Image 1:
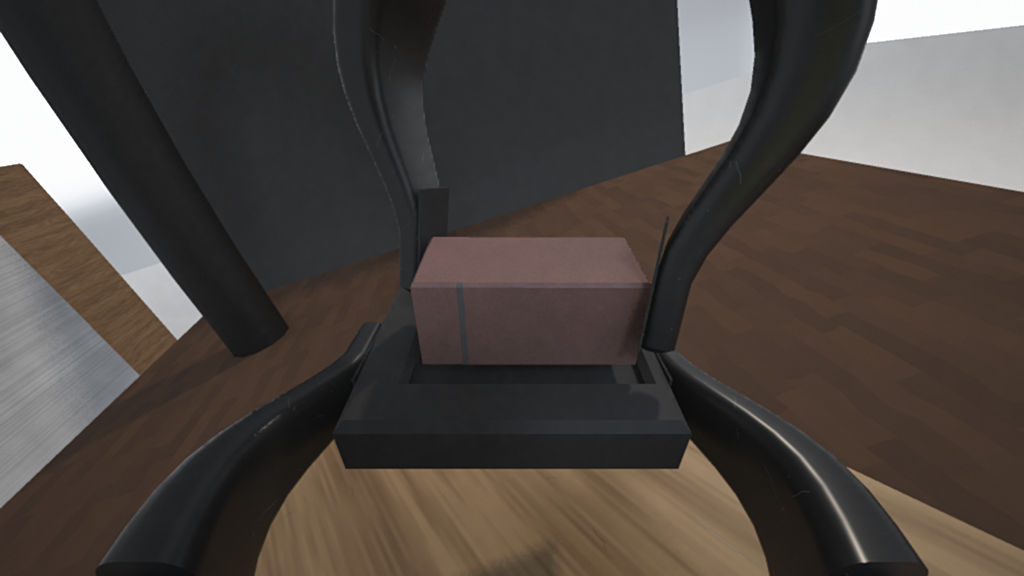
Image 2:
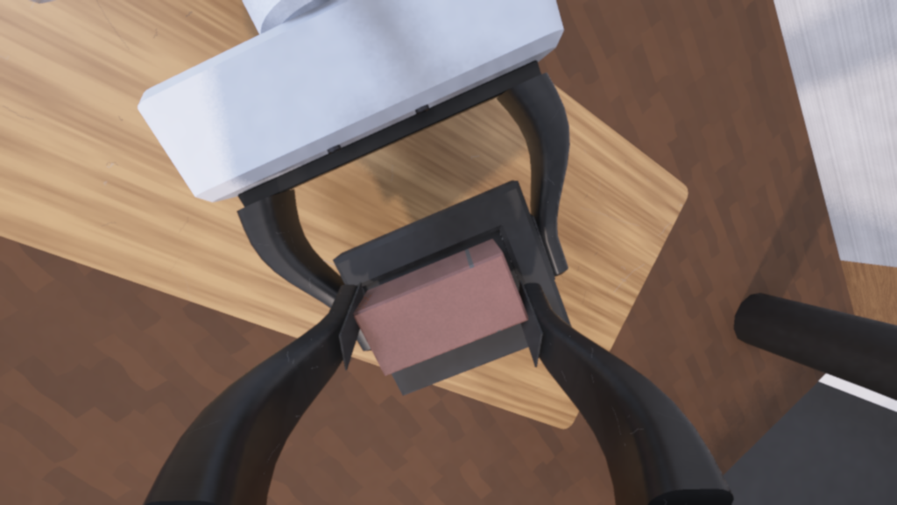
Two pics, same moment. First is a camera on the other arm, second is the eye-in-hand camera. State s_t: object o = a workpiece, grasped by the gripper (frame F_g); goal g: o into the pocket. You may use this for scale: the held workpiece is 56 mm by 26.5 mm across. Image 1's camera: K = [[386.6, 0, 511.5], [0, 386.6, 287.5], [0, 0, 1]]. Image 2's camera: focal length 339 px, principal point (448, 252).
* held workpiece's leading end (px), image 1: (527, 335)
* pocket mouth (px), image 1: (525, 337)
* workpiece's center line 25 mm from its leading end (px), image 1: (529, 259)
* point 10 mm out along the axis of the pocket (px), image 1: (525, 310)
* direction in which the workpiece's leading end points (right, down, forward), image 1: [0.00, 0.85, 0.53]
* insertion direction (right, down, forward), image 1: [0.00, 0.85, 0.53]
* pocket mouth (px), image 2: (445, 295)
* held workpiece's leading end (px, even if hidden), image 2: (441, 292)
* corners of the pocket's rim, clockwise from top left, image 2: (361, 288), (499, 230), (527, 301), (394, 354)
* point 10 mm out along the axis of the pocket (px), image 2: (445, 303)
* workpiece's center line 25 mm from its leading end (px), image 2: (441, 316)
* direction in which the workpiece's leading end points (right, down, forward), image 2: [-0.01, -0.22, 0.97]
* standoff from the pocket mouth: 3 mm
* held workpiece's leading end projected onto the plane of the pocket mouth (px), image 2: (441, 290)
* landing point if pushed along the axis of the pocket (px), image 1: (527, 343)
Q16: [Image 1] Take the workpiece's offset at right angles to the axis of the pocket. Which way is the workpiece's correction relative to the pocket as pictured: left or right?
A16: Left
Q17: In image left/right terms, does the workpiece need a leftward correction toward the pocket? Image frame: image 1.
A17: Yes
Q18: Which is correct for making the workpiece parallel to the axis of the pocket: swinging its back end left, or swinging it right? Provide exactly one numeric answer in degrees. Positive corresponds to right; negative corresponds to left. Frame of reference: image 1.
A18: 0
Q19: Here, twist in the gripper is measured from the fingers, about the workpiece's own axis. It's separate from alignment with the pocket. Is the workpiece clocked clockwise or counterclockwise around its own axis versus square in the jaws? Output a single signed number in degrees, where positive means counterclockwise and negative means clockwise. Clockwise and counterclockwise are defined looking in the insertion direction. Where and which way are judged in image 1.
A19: 23
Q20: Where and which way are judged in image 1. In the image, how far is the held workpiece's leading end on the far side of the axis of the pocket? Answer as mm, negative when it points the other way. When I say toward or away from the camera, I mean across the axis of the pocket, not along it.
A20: -3
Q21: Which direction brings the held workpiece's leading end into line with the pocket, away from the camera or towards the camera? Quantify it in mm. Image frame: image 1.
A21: away, 3 mm
